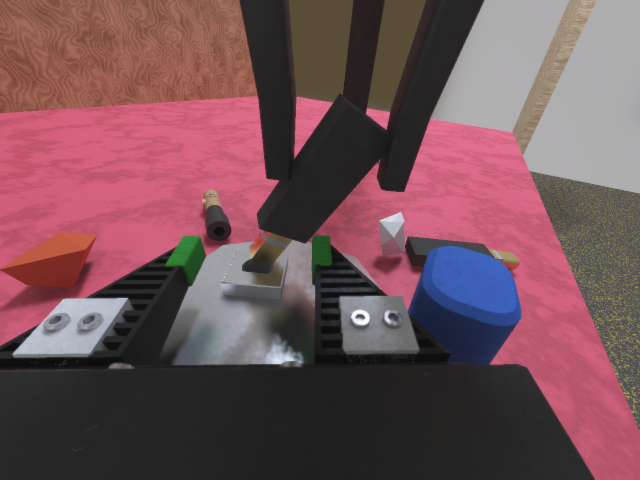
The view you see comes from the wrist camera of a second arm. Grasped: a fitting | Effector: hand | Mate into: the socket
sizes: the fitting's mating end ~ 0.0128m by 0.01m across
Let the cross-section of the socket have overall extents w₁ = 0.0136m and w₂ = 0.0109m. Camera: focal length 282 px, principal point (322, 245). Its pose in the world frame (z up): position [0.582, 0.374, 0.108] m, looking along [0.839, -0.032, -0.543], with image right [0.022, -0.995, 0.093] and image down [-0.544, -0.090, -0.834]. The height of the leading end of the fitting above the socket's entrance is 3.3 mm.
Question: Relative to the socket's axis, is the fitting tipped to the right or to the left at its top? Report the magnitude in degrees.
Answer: right, 29°

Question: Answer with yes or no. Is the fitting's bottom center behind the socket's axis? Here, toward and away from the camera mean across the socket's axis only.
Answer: yes

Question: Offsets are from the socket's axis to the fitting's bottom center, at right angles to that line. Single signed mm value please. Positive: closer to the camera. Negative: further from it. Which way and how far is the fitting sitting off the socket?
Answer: -4.0

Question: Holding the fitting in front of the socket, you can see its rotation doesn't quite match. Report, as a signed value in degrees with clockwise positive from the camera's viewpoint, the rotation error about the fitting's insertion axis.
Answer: -22 degrees

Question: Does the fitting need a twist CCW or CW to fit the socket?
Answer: It needs a 22° twist CW.

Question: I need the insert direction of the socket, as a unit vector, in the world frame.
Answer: [0.00, 0.00, -1.00]

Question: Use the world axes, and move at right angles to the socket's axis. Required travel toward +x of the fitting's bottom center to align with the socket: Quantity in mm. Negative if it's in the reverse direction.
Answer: -4.2

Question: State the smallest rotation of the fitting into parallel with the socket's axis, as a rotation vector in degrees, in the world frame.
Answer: [-31, 3, 0]

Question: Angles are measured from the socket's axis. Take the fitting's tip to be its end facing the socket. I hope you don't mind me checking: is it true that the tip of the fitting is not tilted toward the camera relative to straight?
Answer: Yes

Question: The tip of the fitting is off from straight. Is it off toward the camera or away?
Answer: away
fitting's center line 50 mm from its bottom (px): (328, 170)
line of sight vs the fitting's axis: 51°
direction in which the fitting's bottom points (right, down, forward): [-0.59, 0.64, 0.49]
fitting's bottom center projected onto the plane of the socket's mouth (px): (261, 261)
